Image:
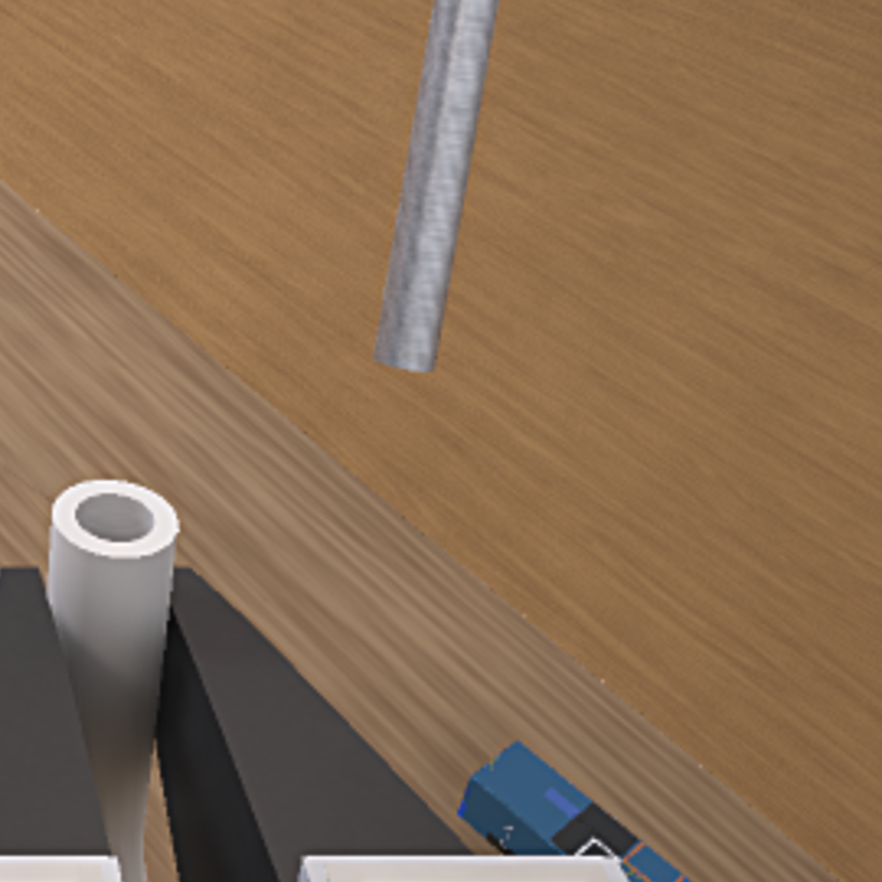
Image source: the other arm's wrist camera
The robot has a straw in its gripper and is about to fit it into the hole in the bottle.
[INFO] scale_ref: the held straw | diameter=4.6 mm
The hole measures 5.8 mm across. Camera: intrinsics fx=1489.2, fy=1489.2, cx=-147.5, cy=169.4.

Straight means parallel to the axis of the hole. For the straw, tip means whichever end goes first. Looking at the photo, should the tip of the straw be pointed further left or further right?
It should be pointed further right.

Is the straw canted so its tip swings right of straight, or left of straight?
Left

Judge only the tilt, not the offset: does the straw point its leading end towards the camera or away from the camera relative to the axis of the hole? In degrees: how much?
21 deg towards

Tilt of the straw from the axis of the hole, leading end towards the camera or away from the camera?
Towards

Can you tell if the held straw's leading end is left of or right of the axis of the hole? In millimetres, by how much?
19.3 mm right

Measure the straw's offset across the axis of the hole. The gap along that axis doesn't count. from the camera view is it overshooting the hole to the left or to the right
to the right

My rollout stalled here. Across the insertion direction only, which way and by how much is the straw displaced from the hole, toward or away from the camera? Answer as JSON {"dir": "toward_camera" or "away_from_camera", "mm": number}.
{"dir": "away_from_camera", "mm": 16.0}

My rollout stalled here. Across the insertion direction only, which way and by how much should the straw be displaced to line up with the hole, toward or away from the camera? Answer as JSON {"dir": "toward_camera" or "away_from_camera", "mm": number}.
{"dir": "toward_camera", "mm": 16.0}
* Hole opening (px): (114, 517)
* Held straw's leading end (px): (403, 364)
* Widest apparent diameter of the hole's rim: 80 px
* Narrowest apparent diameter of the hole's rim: 48 px
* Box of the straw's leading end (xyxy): [372, 357, 434, 371]
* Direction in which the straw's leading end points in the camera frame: [-0.14, 0.99, 0.09]
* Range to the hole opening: 11.5 cm
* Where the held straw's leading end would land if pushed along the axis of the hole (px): (389, 445)
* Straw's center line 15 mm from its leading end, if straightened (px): (434, 189)
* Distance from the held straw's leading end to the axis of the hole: 25.1 mm
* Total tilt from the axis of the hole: 21 deg
